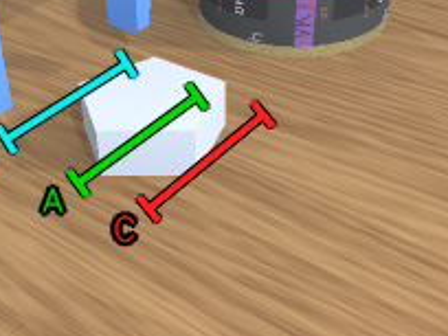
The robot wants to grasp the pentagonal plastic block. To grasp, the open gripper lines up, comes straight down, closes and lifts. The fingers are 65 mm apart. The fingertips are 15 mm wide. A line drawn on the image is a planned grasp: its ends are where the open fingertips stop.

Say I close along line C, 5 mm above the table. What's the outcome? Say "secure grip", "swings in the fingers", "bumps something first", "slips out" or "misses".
slips out
